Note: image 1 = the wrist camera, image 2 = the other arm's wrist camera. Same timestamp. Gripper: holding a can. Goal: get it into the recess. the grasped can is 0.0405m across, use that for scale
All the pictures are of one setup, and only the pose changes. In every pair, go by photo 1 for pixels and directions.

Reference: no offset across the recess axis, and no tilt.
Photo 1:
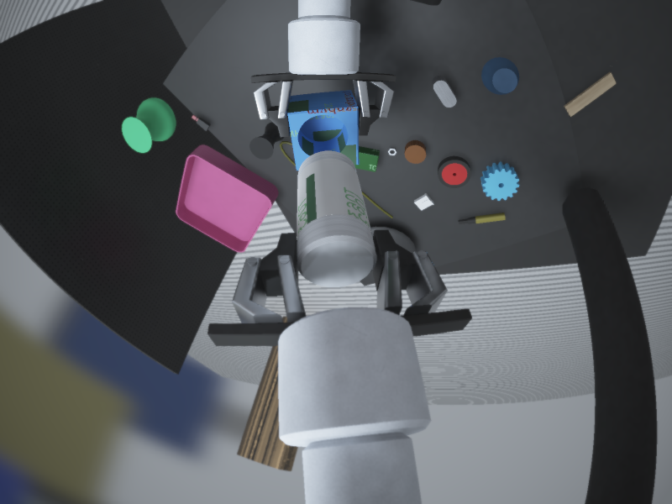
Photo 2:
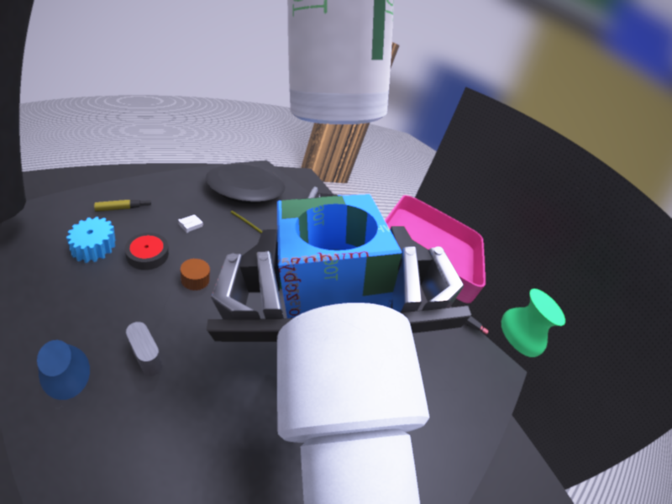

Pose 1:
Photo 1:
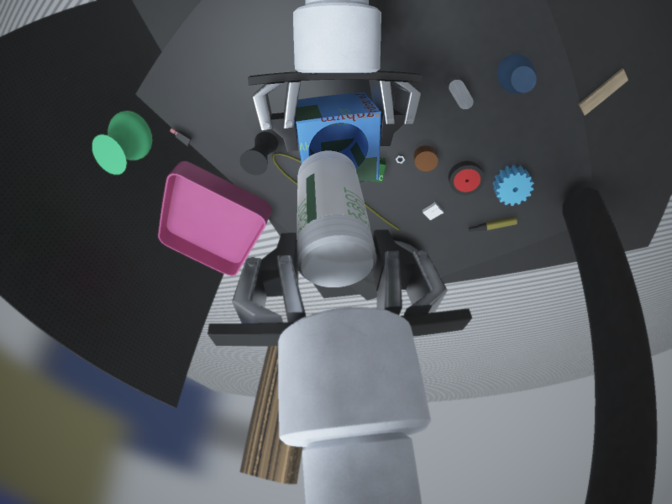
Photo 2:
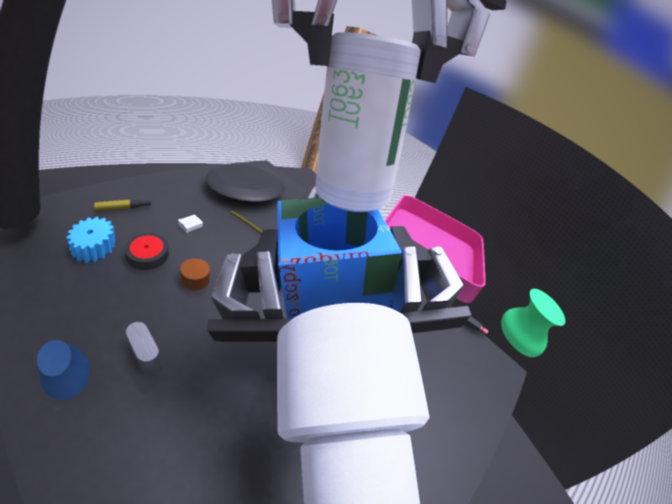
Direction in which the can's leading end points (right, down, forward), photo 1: [-0.08, -0.75, 0.66]
